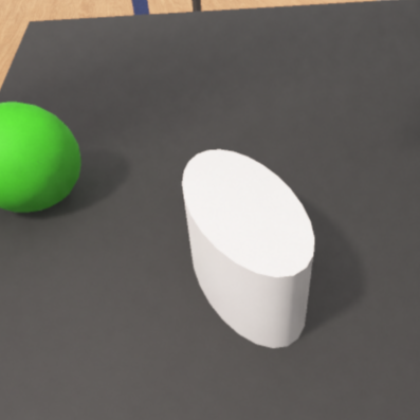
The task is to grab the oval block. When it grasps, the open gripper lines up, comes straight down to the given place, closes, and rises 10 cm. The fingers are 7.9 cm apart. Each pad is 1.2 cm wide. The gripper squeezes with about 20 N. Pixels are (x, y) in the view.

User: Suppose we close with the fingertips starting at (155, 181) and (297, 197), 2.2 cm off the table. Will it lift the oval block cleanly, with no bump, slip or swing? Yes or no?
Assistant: No
